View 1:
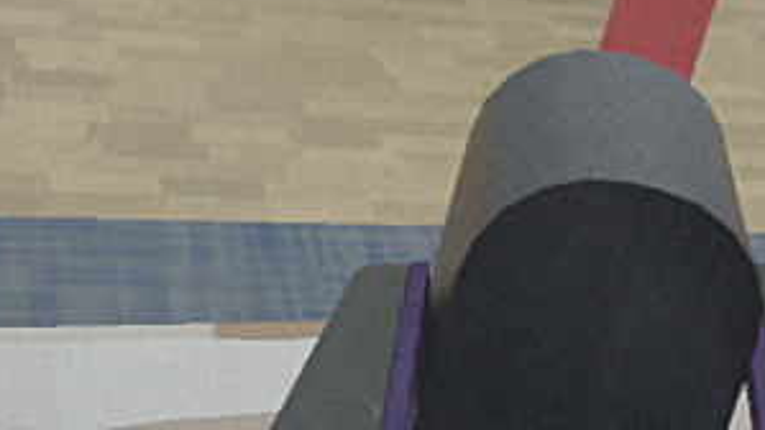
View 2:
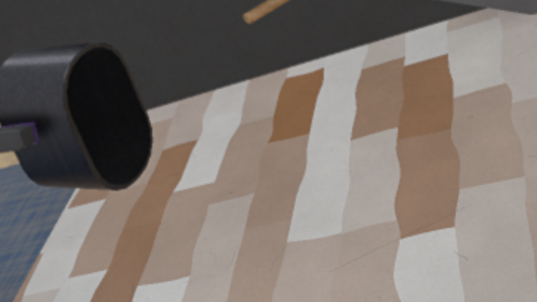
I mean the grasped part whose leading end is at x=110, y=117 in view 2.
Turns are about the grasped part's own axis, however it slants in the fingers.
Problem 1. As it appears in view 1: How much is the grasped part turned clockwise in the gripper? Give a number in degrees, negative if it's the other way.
15
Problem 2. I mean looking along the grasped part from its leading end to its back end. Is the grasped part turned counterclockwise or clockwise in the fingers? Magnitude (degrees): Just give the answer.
Counterclockwise, 15°
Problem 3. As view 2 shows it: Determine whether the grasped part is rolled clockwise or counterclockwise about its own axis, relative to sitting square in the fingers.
Counterclockwise
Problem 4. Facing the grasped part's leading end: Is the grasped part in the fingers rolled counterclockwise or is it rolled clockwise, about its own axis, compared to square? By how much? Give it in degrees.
Counterclockwise, 15°
